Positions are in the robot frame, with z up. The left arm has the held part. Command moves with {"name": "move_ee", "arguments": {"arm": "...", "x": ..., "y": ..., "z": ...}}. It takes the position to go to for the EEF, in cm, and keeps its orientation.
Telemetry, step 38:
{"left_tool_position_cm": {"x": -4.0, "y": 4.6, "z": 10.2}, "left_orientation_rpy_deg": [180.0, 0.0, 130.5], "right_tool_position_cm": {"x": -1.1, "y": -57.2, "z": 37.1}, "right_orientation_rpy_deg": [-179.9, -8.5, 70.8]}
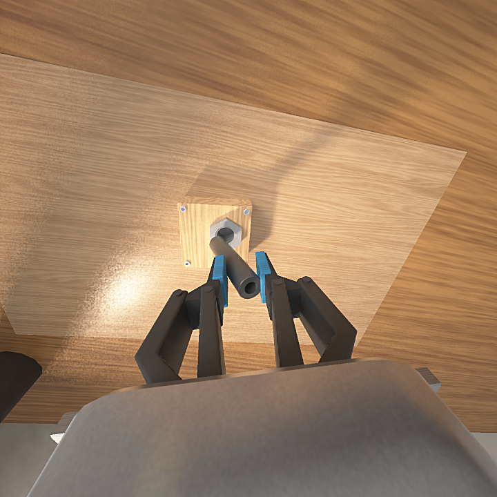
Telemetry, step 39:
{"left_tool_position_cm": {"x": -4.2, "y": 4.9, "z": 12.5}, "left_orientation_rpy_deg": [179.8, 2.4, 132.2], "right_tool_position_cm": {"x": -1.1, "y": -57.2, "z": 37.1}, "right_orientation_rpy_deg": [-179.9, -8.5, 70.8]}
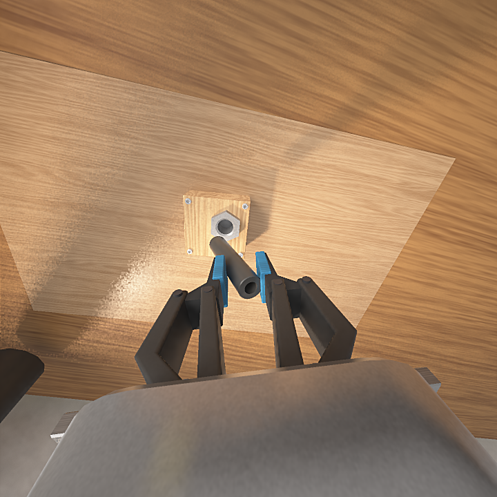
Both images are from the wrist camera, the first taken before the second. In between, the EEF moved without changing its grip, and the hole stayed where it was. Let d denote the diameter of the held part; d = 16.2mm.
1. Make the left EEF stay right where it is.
{"name": "move_ee", "arguments": {"arm": "left", "x": -4.2, "y": 4.9, "z": 12.5}}

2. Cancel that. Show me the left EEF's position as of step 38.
{"x": -4.0, "y": 4.6, "z": 10.2}
